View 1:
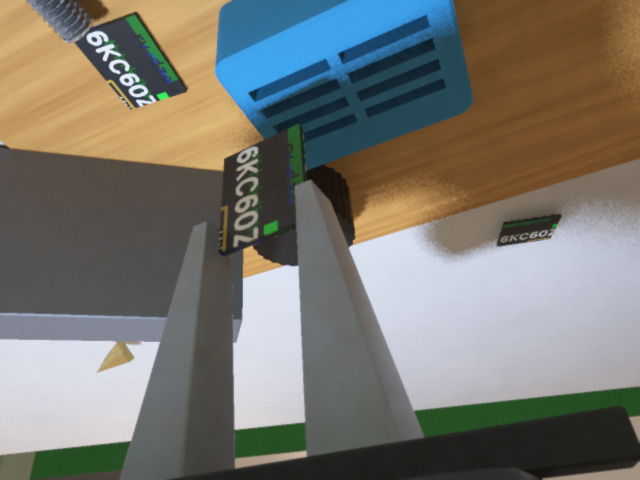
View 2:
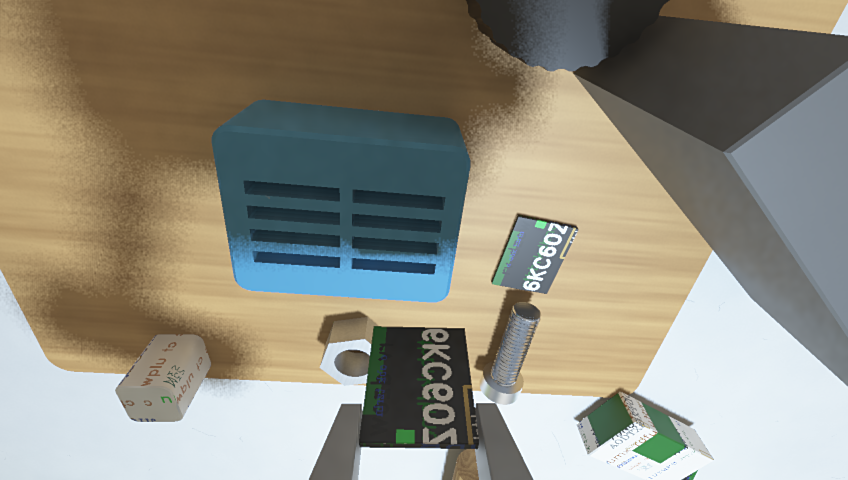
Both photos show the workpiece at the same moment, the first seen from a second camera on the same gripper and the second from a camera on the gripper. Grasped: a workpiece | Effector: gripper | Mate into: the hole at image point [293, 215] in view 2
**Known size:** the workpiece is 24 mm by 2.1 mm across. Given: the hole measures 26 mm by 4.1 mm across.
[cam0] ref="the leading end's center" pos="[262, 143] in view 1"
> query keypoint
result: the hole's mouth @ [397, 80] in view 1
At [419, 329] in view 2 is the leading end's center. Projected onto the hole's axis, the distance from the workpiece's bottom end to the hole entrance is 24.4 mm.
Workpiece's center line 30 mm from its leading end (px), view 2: [419, 436]
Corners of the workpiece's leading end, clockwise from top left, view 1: [224, 158], [299, 122], [303, 128], [228, 162]

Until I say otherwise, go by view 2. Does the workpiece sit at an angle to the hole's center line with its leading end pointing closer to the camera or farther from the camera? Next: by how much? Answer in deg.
Closer, 2.3°
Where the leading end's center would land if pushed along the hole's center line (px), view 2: [418, 275]

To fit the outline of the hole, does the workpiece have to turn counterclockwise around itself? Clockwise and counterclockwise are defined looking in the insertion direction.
No

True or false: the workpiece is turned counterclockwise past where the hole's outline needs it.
True

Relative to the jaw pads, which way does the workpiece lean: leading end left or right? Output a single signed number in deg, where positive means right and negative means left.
+1.3
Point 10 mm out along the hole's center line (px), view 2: [284, 233]
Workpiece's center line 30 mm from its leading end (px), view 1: [262, 232]
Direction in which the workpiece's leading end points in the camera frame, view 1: [-0.07, -0.81, 0.58]
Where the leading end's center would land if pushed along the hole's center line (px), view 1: [261, 84]
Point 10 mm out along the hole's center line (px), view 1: [403, 102]
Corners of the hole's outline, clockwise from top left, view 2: [246, 205], [339, 212], [339, 225], [248, 218]

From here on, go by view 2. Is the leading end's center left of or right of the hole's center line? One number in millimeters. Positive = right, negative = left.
+39.7

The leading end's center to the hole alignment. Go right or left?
Left
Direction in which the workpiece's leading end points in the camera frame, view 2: [-0.01, -0.55, 0.84]

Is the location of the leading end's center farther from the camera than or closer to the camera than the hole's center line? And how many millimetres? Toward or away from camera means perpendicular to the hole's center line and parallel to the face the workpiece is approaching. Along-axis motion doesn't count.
Farther, 12.1 mm

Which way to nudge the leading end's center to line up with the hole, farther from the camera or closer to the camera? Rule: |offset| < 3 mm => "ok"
Closer

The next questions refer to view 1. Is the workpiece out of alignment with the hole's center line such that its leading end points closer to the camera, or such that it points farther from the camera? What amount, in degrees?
Farther, 2.3°

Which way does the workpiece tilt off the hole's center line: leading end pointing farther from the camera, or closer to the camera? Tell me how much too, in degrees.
Farther, 2.3°

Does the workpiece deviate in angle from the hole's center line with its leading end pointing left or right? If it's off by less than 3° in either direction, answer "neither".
neither
